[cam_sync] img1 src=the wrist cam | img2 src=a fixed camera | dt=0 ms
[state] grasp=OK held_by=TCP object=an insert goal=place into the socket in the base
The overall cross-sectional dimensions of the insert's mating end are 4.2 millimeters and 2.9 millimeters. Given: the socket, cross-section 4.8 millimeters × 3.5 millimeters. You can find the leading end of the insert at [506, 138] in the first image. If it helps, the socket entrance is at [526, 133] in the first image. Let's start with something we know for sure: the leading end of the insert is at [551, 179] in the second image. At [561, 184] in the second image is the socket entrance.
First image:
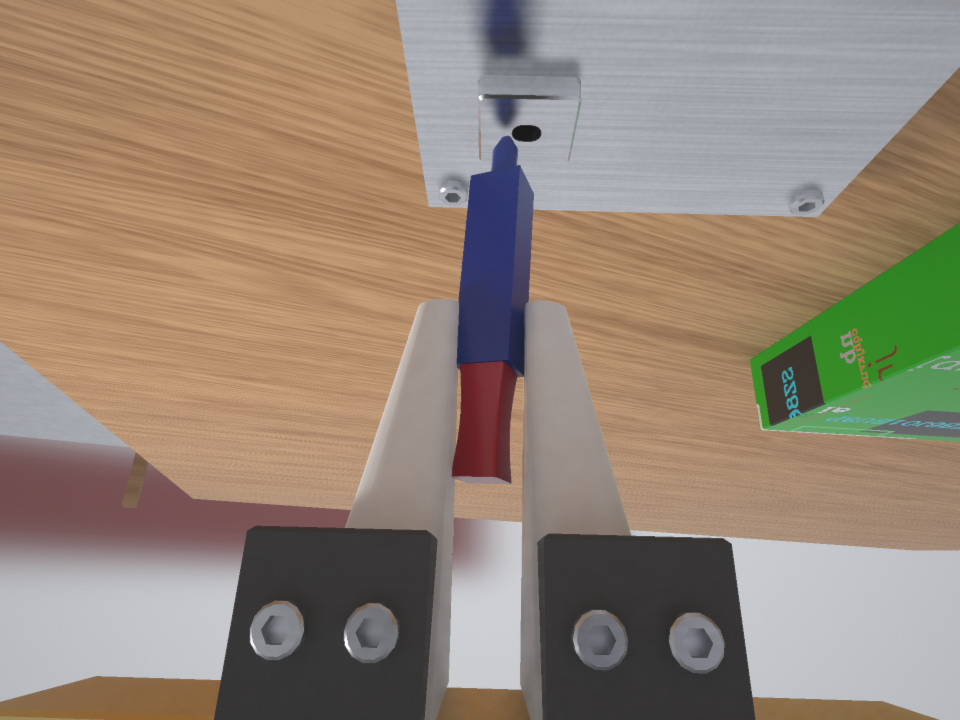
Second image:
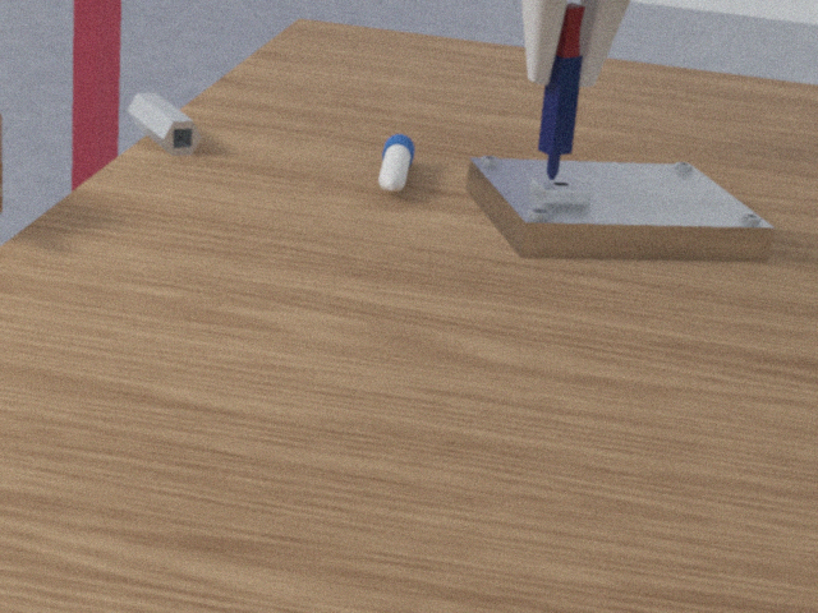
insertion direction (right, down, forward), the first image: [0.04, -0.93, 0.35]
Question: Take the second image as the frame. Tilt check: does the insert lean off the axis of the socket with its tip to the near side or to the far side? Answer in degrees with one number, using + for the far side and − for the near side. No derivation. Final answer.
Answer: 2
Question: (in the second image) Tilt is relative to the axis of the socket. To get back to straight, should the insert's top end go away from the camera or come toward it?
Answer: Away
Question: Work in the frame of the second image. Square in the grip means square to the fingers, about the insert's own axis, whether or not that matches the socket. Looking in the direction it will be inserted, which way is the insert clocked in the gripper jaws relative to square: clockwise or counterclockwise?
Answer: Counterclockwise
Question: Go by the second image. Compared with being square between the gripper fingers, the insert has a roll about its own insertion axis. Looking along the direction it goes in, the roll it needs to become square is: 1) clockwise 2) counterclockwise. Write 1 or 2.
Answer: 1
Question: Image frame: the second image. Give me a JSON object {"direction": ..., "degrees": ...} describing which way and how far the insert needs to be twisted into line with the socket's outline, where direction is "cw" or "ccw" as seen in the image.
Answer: {"direction": "cw", "degrees": 22}
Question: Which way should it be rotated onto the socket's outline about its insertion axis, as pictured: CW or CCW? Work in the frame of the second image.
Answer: CW
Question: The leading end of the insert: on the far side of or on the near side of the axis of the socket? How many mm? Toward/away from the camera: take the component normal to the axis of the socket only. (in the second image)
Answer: 0.9 mm to the near side
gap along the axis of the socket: 1.4 mm
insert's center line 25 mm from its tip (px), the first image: [496, 275]
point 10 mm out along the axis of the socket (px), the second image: [565, 153]
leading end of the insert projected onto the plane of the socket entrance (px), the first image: [506, 132]
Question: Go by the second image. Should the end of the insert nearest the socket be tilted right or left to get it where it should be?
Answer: left
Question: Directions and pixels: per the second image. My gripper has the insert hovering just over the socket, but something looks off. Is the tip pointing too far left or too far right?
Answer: Too far right.
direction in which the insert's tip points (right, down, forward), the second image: [-0.07, 0.91, 0.40]
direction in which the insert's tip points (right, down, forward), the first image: [0.07, -0.94, 0.33]
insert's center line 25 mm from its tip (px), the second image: [560, 102]
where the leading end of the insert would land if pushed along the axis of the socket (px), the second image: [551, 183]
